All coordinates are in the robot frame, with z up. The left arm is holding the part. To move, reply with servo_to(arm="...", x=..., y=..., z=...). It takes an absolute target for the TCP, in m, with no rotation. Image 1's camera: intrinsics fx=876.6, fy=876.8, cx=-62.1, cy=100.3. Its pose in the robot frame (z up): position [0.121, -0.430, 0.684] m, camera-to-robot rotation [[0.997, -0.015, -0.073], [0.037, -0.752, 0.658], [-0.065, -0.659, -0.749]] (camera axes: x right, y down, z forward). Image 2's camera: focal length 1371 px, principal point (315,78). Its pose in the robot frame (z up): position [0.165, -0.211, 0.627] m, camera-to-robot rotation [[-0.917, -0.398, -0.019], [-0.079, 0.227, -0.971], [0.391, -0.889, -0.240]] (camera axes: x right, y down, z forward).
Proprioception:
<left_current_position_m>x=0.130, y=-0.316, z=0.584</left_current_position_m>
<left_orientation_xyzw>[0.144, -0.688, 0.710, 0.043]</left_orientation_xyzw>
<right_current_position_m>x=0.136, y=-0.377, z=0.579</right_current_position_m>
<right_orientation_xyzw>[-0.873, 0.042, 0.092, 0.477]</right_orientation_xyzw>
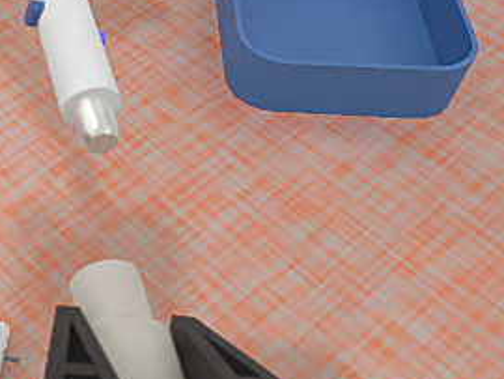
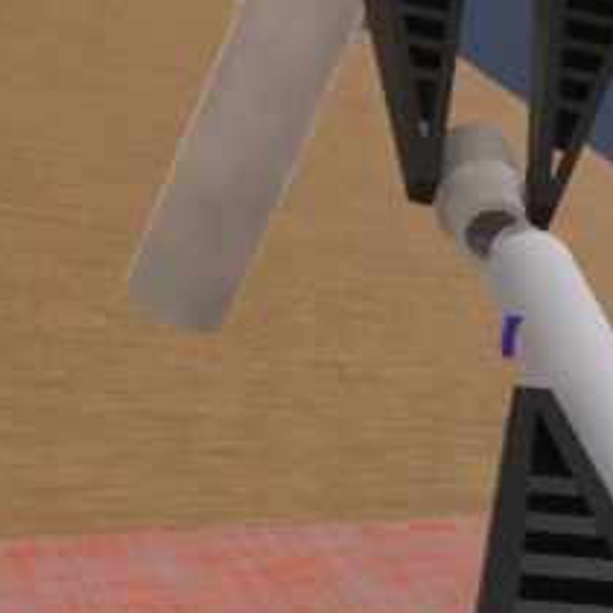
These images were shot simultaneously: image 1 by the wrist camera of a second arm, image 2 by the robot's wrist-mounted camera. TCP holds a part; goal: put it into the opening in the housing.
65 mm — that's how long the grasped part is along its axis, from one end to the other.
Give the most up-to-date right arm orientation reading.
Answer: [-0.873, 0.042, 0.092, 0.477]
